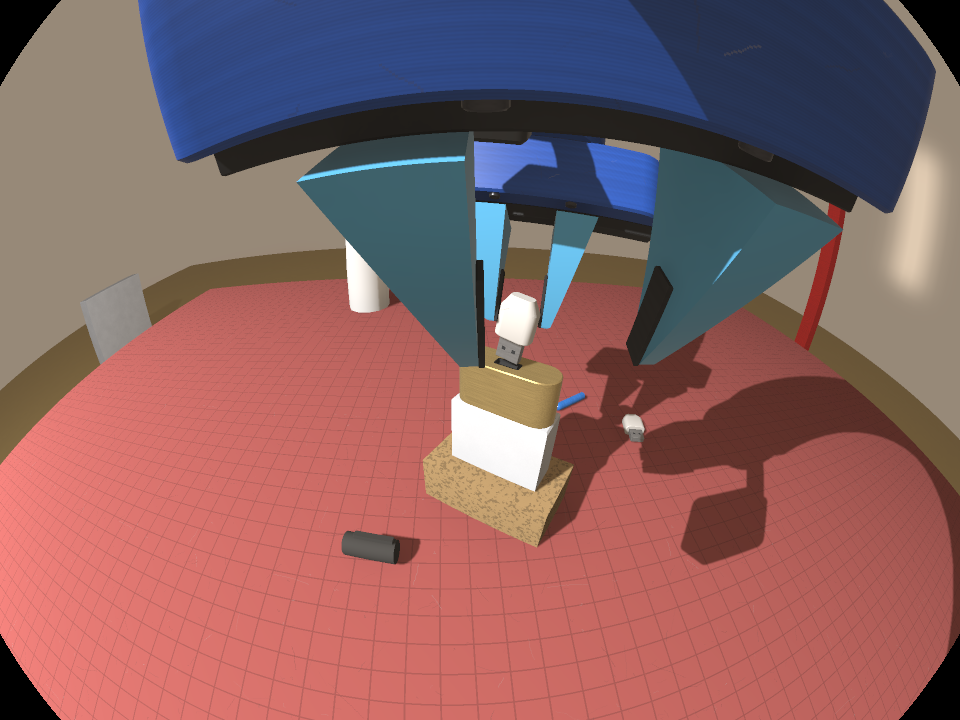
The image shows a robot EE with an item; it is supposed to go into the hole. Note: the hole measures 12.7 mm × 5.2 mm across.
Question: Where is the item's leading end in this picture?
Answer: (507, 358)

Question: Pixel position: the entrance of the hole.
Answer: (508, 363)

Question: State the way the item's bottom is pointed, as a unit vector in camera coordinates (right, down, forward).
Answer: [-0.18, 0.83, 0.53]

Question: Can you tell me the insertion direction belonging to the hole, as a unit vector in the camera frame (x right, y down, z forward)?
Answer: [-0.04, 0.87, 0.48]

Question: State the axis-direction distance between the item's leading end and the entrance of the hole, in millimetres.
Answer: 3 mm

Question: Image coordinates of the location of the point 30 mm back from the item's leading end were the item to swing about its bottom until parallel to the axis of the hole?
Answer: (512, 300)

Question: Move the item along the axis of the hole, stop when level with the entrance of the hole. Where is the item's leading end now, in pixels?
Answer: (507, 364)

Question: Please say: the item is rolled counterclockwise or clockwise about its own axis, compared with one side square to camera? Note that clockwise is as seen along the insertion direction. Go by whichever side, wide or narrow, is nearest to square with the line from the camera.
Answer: Clockwise

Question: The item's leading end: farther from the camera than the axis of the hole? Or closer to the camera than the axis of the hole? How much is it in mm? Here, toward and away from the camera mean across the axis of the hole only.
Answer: 0 mm

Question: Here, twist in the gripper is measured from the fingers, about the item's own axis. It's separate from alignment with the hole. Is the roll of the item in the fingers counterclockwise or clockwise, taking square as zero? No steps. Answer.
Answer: Clockwise

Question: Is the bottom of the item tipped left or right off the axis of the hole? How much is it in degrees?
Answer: Left, 8°
